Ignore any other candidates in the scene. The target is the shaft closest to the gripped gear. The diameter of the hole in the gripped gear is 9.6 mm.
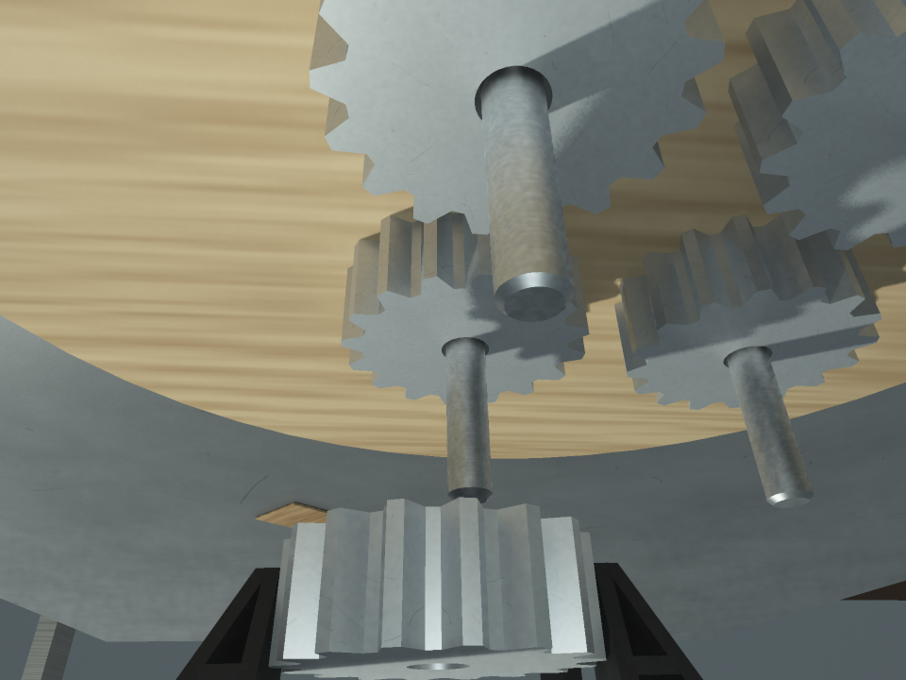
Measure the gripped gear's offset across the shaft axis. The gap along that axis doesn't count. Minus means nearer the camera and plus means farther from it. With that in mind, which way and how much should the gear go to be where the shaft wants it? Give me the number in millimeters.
+3 mm
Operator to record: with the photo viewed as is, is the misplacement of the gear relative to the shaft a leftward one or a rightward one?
Leftward
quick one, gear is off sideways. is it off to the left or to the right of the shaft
to the left
